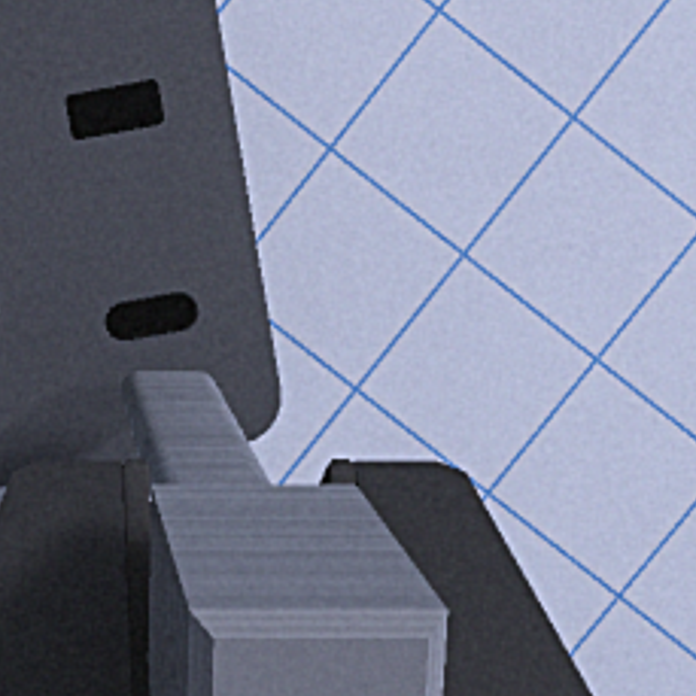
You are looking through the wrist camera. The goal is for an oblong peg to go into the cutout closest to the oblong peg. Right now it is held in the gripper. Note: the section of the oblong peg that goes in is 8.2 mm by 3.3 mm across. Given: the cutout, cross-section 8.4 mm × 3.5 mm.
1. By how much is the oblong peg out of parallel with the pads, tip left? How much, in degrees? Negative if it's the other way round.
0

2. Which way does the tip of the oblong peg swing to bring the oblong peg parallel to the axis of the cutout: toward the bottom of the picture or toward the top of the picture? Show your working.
Tip at [168, 389]
50 mm back along its center line: [237, 553]
If it were straight, that would be at [216, 423]
The difference has a component of 130.8 px toward the bottom of the picture
At about 16.62 px/mm, that's 130.8 / 16.62 = 7.9 mm
Its back end leans asin(7.9 / 50) = 9° that way, so its tip points toward the top of the picture
=> Down

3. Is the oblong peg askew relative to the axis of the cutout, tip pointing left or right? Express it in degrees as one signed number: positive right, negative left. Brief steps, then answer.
Tip at [168, 389]
50 mm back along its center line: [237, 553]
If it were straight, that would be at [216, 423]
The difference has a component of 23.1 px right
At about 16.73 px/mm, that's 23.1 / 16.73 = 1.4 mm
Its back end leans asin(1.4 / 50) = 2° that way, so its tip points left
=> -2

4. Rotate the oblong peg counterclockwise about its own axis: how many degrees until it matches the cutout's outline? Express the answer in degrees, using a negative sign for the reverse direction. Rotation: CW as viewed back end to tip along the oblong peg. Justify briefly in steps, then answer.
Across its tip, its midline runs from [121, 389] to [215, 389]
Matched to the cutout, that would run from [121, 398] to [214, 381]
So it's rolled about 10° clockwise
=> 10

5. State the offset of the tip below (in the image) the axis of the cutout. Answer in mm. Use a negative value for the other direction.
6.2

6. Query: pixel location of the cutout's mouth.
[150, 317]

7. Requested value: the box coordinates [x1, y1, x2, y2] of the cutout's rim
[105, 293, 196, 341]

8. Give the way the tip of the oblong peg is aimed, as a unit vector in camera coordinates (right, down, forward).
[0.00, -0.25, 0.97]

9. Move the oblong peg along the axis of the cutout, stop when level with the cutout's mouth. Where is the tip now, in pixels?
[161, 385]
